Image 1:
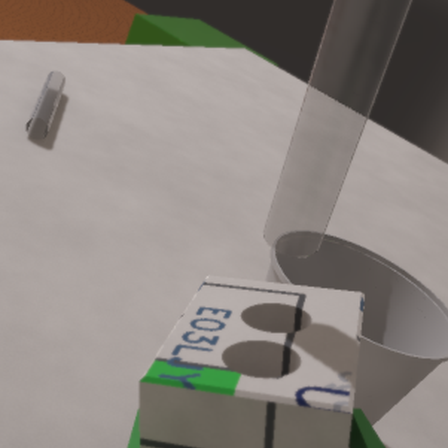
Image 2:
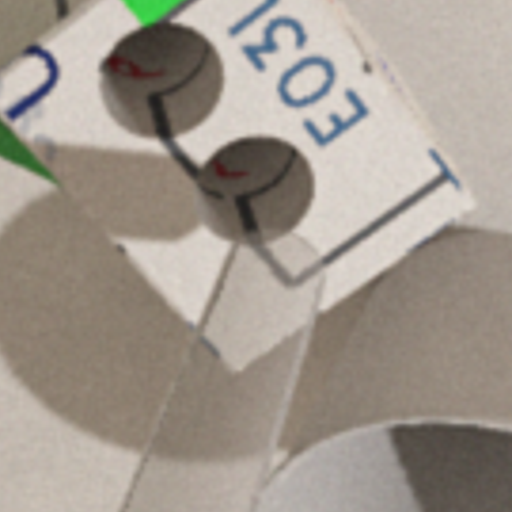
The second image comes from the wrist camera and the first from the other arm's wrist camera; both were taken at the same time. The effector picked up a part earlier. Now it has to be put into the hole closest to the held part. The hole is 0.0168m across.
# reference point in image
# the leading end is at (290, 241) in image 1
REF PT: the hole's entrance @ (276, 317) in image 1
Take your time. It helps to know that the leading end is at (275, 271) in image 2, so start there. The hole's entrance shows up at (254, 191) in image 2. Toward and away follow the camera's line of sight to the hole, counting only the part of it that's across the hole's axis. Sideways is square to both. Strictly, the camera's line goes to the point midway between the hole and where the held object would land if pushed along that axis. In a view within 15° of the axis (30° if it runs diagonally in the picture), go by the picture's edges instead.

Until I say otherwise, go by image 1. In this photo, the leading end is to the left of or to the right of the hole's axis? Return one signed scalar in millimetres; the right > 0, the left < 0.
2.0
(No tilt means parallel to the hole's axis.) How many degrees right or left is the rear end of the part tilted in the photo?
12° right.
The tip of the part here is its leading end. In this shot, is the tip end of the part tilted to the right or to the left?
It's tilted to the left.
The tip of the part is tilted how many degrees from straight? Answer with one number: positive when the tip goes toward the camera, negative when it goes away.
-14°
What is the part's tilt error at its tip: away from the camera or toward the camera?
The tip is off by 14° away from the camera.
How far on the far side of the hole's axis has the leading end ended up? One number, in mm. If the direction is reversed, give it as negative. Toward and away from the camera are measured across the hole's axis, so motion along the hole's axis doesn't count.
1.8
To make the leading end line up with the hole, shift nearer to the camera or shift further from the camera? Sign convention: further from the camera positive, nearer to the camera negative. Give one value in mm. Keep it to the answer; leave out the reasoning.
-1.8
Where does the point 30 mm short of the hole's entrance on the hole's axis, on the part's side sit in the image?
(284, 194)
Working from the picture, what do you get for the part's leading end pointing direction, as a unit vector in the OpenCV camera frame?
[-0.18, 0.76, 0.63]
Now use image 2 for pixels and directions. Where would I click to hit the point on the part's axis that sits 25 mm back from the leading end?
(241, 364)
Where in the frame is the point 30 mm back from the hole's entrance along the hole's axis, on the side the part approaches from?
(292, 296)
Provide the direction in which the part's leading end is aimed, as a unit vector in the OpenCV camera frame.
[0.30, -0.45, 0.84]
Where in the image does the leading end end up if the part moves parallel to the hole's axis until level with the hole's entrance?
(252, 208)
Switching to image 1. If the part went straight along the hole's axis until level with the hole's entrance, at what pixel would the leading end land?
(284, 314)
